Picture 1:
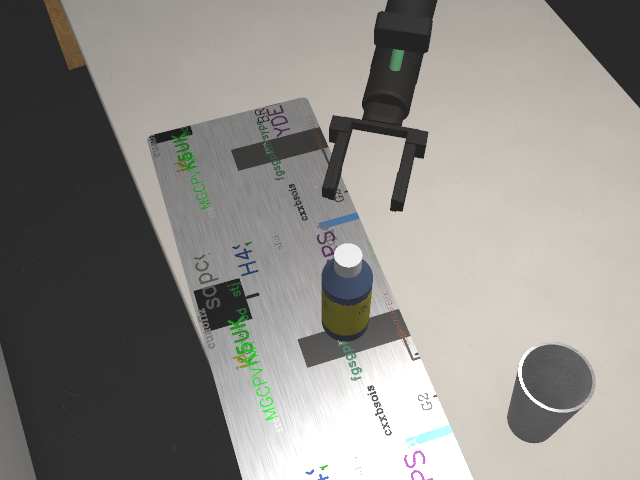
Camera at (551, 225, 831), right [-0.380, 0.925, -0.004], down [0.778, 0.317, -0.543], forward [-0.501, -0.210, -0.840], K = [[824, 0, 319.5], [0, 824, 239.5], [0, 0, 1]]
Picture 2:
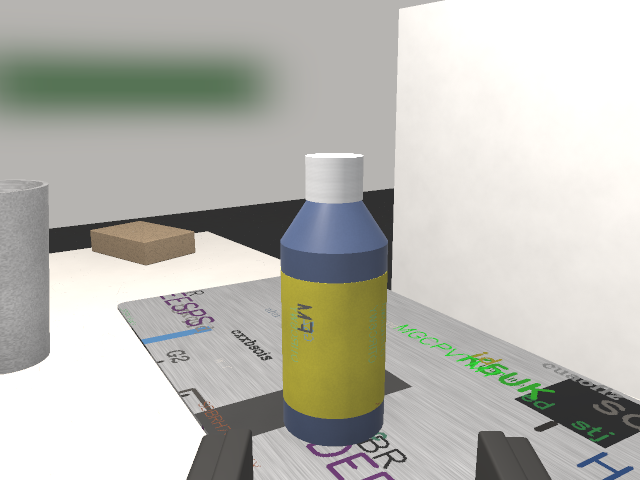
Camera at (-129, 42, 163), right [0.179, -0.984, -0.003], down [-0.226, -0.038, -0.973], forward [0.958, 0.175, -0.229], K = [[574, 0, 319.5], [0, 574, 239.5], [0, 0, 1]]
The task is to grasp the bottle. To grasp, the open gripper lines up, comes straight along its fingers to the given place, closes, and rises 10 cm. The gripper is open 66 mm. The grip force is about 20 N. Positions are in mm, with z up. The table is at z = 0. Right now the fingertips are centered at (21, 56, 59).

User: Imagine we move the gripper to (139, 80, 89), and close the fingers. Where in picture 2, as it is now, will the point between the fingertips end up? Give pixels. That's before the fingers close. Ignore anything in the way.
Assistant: (341, 259)

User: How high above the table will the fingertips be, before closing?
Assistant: 89 mm

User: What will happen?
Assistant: It's held firmly, and lifts cleanly.

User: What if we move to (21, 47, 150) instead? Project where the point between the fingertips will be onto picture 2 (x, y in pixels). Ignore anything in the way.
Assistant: (405, 157)

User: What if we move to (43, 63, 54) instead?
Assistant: (351, 436)

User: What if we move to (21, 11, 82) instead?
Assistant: (527, 406)

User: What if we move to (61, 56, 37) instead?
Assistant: (374, 452)

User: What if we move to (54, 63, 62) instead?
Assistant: (355, 400)
